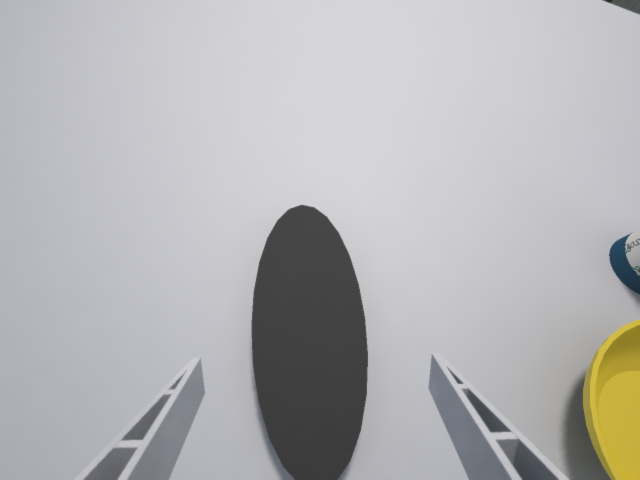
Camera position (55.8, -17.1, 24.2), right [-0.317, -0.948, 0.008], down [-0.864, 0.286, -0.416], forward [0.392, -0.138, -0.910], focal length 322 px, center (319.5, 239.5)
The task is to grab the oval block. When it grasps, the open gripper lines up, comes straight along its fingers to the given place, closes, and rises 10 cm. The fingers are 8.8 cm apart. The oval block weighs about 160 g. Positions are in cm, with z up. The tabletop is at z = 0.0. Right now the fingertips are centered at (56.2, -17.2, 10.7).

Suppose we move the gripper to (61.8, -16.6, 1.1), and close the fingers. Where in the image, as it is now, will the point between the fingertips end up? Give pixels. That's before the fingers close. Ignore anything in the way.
(284, 302)

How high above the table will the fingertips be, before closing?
1.1 cm

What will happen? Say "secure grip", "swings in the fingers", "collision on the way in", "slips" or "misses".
collision on the way in
